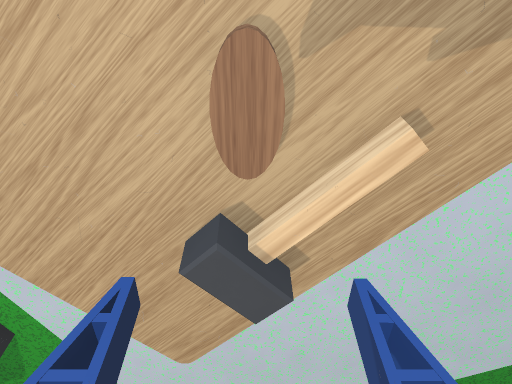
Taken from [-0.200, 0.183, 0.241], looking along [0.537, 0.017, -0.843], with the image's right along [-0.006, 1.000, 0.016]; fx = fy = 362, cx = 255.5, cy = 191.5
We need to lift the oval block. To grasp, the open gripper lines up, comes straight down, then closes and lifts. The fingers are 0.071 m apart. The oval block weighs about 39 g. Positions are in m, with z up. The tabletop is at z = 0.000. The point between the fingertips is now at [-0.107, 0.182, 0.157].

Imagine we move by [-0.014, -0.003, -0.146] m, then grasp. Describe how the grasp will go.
It's held firmly, and lifts cleanly.

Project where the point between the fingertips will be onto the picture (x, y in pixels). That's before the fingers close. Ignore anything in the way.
[242, 105]

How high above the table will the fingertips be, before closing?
0.011 m

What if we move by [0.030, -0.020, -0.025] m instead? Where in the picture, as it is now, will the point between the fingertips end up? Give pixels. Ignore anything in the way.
[199, 295]

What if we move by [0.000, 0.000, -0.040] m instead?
[245, 219]

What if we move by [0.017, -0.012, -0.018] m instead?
[216, 286]

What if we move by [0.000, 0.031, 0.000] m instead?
[338, 290]

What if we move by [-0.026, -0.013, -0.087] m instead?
[220, 121]

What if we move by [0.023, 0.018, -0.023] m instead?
[287, 286]

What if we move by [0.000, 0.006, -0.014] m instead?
[261, 262]

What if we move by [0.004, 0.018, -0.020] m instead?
[290, 257]
